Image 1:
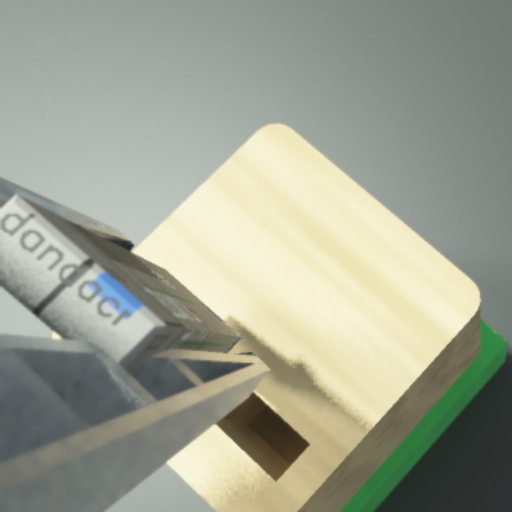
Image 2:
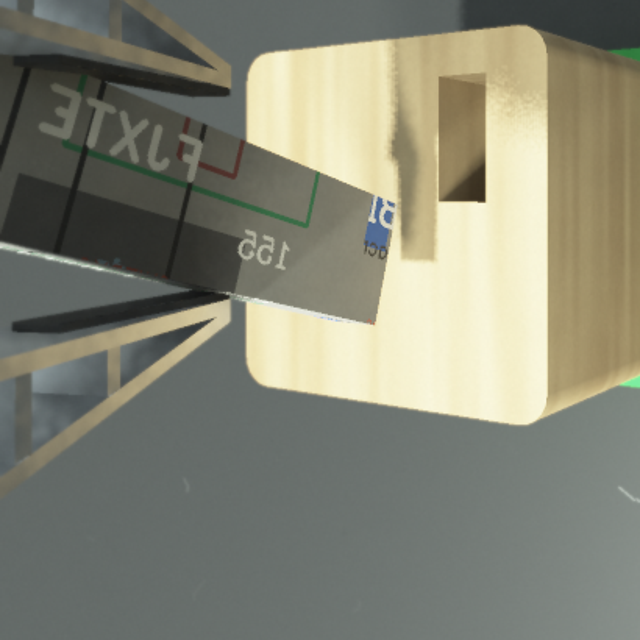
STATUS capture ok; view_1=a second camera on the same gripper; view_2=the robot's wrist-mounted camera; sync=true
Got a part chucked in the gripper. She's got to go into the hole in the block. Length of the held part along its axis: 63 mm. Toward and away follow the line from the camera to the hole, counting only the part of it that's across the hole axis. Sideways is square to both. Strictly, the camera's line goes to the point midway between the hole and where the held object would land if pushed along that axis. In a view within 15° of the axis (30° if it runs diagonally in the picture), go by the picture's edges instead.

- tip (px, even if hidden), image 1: [190, 318]
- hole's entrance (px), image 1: [255, 427]
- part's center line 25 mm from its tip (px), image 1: [158, 310]
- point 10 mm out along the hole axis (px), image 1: [237, 422]
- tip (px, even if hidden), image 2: [370, 263]
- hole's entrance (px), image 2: [462, 138]
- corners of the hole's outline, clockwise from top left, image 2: [438, 76], [486, 72], [486, 202], [438, 202]
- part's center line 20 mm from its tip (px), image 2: [261, 229]
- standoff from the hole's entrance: 11 mm
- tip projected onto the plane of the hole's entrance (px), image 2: [423, 258]
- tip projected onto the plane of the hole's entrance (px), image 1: [214, 332]

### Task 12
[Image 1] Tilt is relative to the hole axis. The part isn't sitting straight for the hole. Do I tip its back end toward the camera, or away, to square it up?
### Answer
Away

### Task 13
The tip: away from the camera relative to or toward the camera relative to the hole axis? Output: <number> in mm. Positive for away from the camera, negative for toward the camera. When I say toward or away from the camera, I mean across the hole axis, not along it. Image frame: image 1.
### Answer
15

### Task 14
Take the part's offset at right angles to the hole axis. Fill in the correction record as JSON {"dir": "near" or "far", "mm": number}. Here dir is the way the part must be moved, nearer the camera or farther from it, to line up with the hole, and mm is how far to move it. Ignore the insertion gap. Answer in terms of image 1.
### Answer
{"dir": "near", "mm": 15}

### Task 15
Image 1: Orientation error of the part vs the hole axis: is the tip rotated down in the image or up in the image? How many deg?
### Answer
5° up

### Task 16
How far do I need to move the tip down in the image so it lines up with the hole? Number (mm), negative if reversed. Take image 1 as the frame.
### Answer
12

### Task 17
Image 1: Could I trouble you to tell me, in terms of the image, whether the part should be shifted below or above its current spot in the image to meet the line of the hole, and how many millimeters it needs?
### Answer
Below, 12 mm
